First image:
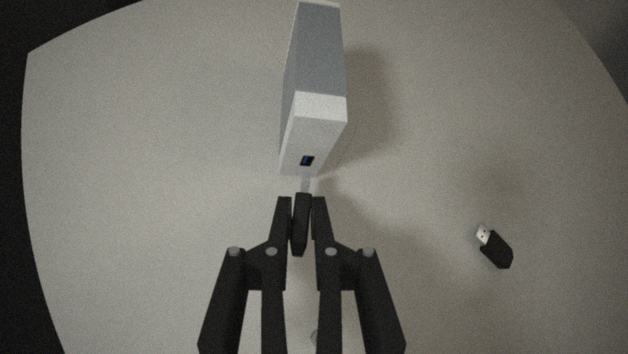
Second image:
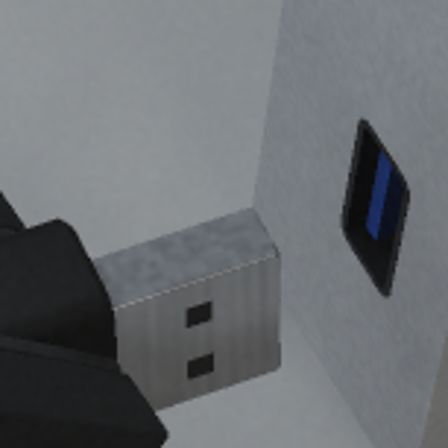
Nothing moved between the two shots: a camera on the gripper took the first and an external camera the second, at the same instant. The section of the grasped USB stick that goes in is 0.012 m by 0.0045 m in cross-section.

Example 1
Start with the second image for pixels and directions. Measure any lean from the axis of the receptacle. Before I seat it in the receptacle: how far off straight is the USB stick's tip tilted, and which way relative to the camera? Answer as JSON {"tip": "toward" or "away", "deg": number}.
{"tip": "toward", "deg": 4.0}
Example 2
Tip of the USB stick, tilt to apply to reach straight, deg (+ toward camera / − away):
-4.0°
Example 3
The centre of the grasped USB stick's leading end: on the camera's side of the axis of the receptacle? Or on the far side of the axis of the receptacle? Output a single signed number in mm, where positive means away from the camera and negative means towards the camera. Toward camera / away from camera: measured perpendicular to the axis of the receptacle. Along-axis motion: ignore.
3.1
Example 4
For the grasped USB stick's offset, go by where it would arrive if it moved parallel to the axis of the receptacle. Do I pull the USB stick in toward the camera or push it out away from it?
Pull it in toward the camera, 3.1 mm.
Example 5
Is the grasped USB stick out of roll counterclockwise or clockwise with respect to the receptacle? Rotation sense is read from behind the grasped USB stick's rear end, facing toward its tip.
counterclockwise
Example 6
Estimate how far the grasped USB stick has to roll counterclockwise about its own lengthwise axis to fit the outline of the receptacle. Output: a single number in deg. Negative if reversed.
-9.5
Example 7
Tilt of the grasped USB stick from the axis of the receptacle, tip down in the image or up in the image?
down
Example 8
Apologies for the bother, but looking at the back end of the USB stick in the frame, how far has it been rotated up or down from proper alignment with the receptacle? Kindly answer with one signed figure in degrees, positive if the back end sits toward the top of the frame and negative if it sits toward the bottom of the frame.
+4.2°
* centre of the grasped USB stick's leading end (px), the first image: [306, 176]
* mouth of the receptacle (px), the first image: [306, 161]
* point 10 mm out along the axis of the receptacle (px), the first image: [306, 178]
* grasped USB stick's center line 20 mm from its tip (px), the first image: [302, 211]
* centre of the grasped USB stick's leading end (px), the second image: [267, 288]
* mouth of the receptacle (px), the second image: [374, 209]
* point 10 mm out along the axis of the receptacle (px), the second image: [238, 266]
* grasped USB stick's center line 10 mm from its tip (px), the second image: [124, 336]
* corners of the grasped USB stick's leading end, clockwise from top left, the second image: [253, 203], [281, 252], [282, 371], [255, 322]
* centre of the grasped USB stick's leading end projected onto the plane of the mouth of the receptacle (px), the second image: [372, 244]
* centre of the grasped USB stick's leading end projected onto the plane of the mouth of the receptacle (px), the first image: [306, 163]
